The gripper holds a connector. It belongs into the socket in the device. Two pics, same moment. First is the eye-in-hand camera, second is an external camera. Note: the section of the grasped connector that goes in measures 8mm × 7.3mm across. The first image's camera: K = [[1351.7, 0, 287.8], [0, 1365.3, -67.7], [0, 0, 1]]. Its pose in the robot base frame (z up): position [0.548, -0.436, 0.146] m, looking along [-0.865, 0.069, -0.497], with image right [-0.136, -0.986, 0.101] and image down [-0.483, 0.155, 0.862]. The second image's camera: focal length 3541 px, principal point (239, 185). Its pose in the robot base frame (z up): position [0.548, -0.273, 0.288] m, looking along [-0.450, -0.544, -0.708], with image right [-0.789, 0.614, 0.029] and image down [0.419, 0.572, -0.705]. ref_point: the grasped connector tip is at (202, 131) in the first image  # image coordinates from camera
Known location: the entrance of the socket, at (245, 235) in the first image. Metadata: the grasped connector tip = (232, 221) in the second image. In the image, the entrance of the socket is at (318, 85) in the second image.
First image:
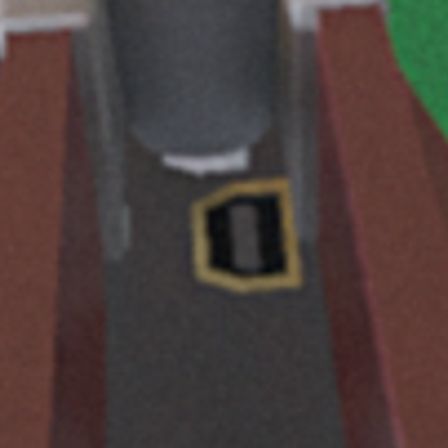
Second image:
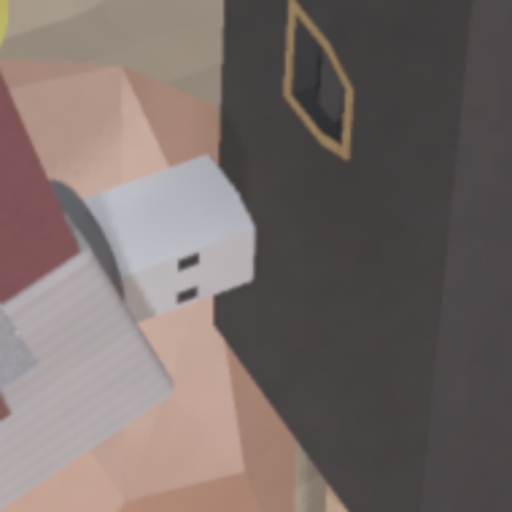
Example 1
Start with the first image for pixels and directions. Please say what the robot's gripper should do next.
Move the connector 3.6 mm to the right and 7.3 mm nearer to the camera. Then guide it straight in.
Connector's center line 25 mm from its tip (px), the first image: (193, 8)
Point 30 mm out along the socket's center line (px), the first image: (245, 114)
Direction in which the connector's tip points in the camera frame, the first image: [-0.03, 0.50, 0.86]
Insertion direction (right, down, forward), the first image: [-0.03, 0.50, 0.86]
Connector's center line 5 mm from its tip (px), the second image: (173, 243)
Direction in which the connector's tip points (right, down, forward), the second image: [0.88, -0.32, 0.35]
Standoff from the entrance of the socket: 8.9 mm
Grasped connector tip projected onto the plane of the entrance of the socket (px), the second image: (336, 183)
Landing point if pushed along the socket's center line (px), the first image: (205, 165)
